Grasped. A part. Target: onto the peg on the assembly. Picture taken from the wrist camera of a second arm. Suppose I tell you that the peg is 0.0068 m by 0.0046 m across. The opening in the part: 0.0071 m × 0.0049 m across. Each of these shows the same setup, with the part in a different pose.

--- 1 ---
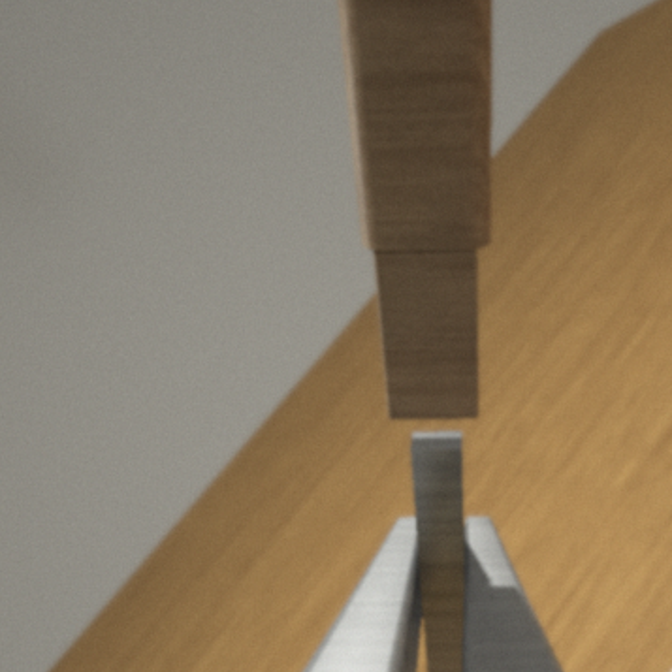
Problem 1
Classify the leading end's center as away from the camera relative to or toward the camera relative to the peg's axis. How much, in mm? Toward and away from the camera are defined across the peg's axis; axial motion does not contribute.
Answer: 0.0 mm
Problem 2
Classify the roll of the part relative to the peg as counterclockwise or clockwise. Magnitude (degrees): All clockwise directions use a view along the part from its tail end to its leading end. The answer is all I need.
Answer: 0 degrees
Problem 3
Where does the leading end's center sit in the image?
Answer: (434, 403)
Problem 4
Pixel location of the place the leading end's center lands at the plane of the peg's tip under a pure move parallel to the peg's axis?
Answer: (436, 440)

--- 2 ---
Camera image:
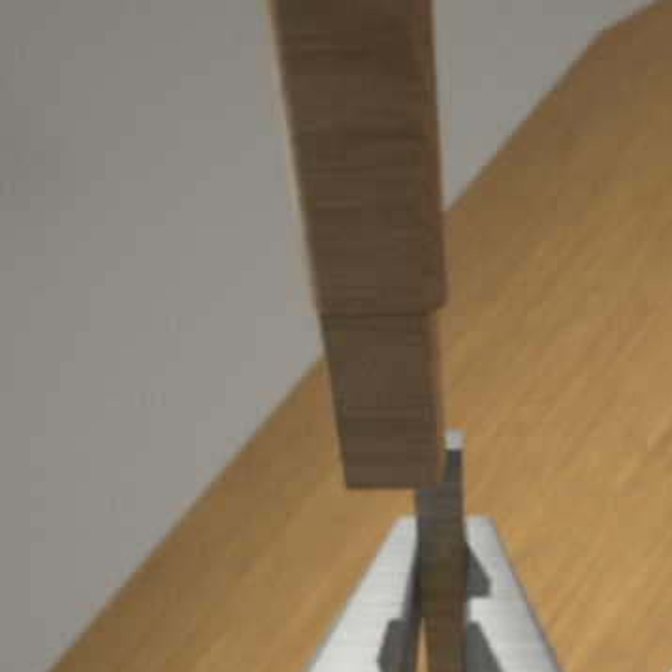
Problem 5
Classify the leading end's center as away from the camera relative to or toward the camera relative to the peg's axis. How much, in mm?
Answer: 10.1 mm toward
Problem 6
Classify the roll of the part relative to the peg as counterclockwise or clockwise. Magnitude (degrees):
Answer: 3 degrees clockwise
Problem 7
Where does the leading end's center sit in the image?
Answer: (397, 471)
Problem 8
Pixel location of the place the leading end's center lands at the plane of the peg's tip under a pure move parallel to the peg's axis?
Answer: (398, 483)

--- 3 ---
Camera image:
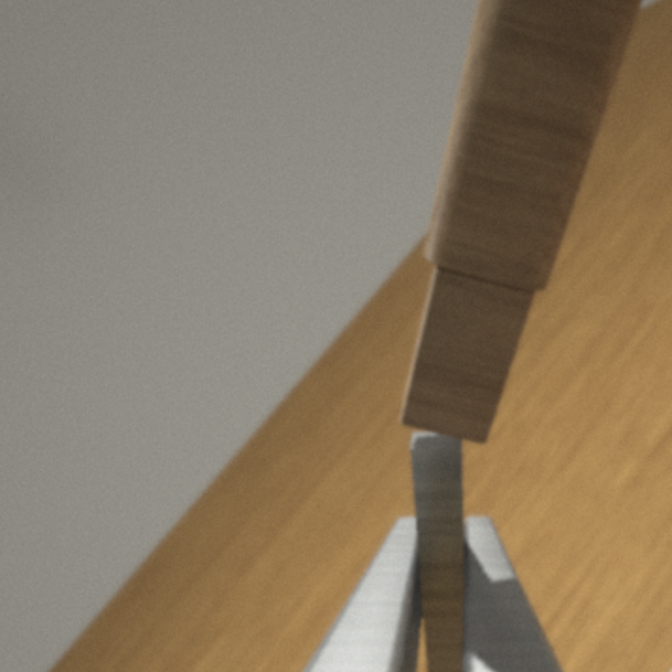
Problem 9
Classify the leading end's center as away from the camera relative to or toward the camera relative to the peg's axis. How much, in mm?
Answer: 0.1 mm toward
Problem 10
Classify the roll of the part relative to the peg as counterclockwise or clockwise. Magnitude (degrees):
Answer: 1 degree clockwise
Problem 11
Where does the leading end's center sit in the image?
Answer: (444, 417)
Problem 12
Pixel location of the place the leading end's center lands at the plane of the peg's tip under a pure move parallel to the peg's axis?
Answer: (445, 440)

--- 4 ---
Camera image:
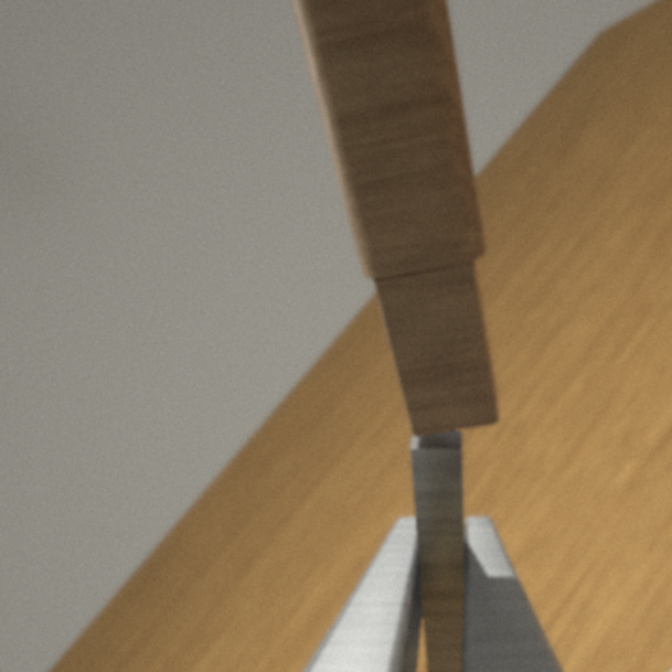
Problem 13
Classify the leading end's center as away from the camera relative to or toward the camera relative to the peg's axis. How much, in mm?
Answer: 1.1 mm away
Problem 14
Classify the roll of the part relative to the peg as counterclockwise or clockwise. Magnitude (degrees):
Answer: 0 degrees
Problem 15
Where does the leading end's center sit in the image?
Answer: (456, 414)
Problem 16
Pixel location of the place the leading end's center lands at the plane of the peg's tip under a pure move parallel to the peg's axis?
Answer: (456, 435)
